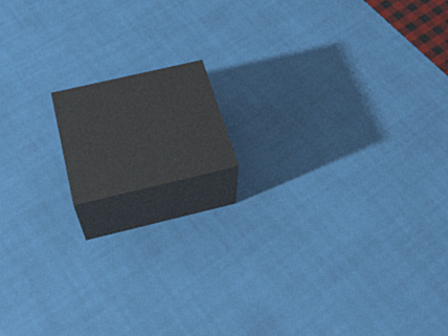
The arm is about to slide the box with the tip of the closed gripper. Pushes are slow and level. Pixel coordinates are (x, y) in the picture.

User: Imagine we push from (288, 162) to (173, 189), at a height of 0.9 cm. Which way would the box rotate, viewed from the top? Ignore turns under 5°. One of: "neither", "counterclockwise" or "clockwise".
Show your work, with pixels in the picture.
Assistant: In the picture, it goes mostly left.
The center of mass is at (144, 149). Projected to the push's height, it's at (146, 162).
The push's line passes below the center of mass.
Pushing left, below the center of mass, turns it clockwise.
Answer: clockwise
